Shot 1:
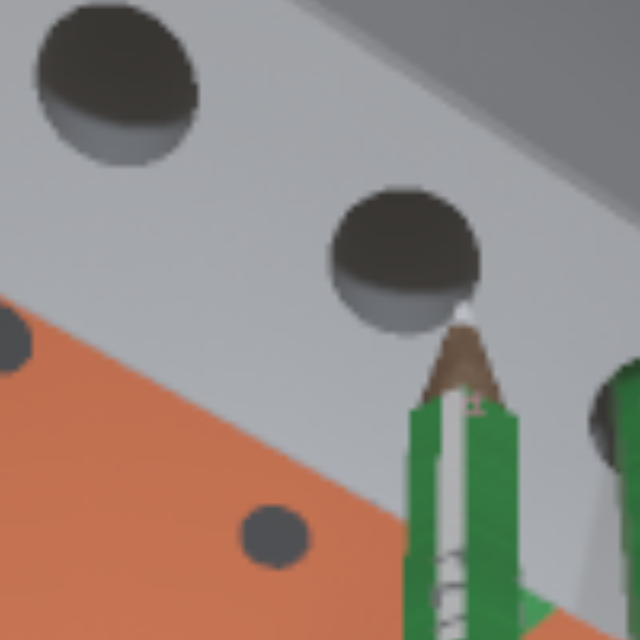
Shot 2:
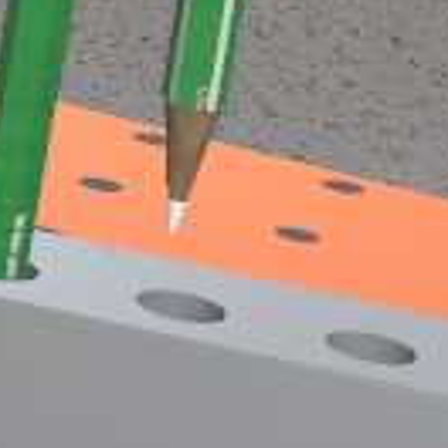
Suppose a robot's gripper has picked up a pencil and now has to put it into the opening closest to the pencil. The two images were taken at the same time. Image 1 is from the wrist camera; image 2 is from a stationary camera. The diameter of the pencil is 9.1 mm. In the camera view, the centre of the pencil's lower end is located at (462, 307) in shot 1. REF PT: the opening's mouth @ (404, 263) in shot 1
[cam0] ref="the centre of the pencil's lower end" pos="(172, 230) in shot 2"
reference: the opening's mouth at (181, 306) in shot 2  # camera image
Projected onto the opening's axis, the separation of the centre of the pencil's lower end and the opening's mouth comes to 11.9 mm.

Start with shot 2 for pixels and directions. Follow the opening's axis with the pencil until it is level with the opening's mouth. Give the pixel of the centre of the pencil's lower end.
(157, 311)
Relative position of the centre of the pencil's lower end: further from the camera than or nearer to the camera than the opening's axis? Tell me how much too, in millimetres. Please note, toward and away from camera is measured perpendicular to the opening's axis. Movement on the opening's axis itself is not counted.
Nearer, 4.4 mm
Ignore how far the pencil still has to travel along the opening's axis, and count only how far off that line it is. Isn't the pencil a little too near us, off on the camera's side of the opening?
Yes
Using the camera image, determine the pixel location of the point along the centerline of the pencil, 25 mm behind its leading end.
(201, 56)
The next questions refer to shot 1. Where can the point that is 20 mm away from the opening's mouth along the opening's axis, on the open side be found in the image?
(399, 389)
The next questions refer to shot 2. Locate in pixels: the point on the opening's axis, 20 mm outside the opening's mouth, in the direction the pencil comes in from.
(206, 170)
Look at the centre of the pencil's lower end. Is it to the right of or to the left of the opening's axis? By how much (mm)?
Left, 3.1 mm
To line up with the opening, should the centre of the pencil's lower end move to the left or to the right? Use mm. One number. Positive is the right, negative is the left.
3.1
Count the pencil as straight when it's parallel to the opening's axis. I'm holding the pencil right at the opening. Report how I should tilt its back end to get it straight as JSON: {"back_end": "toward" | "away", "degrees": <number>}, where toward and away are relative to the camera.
{"back_end": "toward", "degrees": 1.8}
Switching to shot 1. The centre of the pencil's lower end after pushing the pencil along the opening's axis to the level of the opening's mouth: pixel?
(462, 235)
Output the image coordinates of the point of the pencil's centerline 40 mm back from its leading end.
(460, 621)
